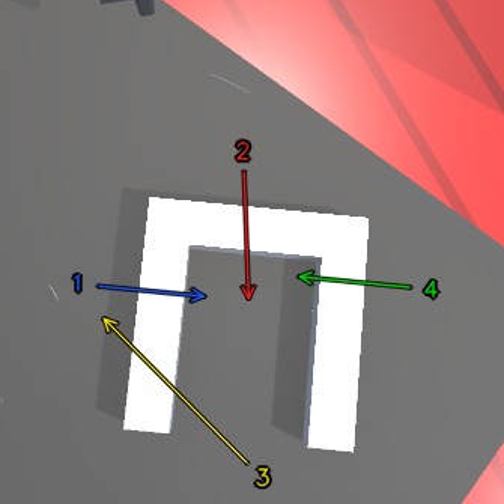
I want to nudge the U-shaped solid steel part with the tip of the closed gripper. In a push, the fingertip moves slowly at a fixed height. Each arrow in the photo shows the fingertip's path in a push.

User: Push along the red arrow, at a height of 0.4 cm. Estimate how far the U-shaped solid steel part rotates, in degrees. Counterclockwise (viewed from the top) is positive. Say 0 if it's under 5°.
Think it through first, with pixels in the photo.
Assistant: The push goes from (244, 171) to (248, 298).
In the photo, it goes mostly down.
The center of mass is at (249, 301).
The push's line passes through the center of mass.
Pushing down, through the center of mass, slides it with almost no turn.
Answer: 0
